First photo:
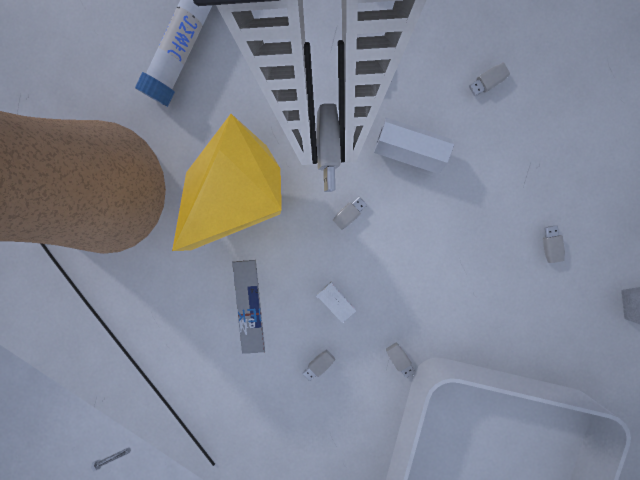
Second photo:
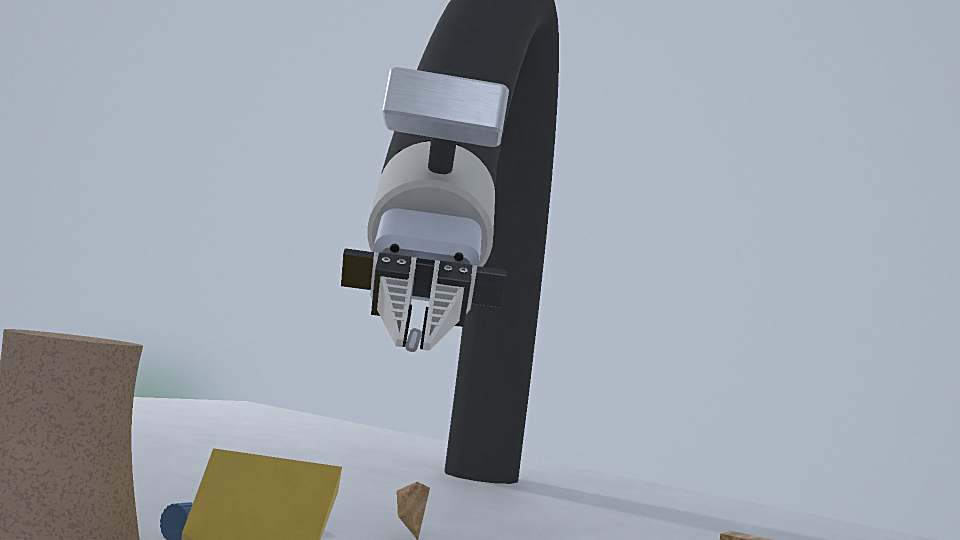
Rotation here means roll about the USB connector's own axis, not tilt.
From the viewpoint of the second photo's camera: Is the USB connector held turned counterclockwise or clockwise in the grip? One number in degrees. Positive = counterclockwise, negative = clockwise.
-10
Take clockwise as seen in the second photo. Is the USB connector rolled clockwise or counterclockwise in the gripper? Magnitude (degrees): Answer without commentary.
clockwise, 10 deg
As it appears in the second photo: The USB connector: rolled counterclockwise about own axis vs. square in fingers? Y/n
no
